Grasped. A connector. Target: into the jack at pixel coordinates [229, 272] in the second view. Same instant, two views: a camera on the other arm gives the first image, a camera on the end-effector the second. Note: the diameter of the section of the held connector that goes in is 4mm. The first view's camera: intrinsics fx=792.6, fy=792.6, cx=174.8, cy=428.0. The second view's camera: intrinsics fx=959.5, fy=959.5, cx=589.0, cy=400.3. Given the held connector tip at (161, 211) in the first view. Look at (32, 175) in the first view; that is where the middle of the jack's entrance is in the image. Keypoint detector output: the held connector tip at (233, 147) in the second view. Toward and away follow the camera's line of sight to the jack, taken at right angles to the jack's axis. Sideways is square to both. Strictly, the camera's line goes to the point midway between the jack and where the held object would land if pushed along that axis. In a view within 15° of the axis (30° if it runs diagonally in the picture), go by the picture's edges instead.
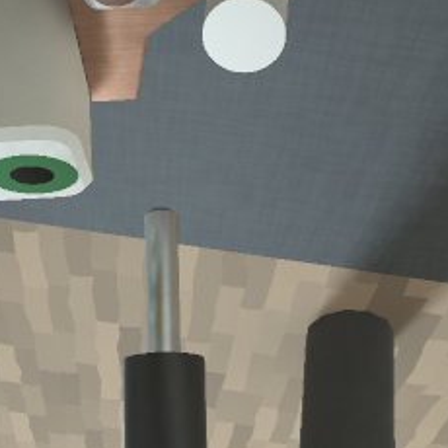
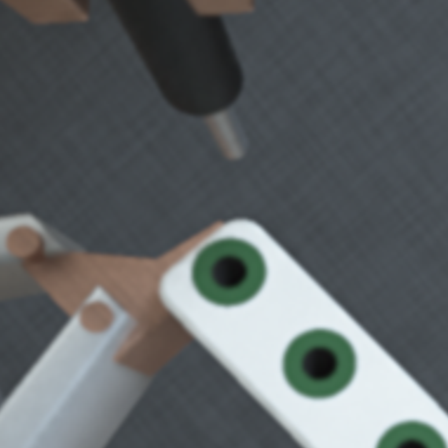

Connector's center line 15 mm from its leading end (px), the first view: (163, 334)
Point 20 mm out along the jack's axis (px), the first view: (38, 362)
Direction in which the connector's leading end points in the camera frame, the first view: [-0.02, -1.00, 0.09]
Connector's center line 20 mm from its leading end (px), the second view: (196, 69)
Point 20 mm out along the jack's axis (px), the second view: (186, 211)
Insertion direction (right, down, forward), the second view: [-0.13, 0.21, 0.97]
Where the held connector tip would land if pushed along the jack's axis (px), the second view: (234, 147)
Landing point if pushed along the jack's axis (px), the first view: (161, 210)
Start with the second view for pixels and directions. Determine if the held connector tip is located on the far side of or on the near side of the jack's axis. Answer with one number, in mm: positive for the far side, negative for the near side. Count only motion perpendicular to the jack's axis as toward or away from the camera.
15.5
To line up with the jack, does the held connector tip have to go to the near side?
Yes
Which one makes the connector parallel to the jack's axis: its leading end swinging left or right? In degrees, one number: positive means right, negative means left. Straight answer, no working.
0.4
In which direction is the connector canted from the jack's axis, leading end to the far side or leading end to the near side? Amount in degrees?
1.5° to the far side
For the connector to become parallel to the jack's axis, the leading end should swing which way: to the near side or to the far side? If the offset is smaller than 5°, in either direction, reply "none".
none
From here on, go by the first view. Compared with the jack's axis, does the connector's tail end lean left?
Yes
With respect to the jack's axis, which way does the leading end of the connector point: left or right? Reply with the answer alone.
Right
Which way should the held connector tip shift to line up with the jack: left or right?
Left
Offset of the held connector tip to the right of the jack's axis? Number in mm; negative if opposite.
14.2
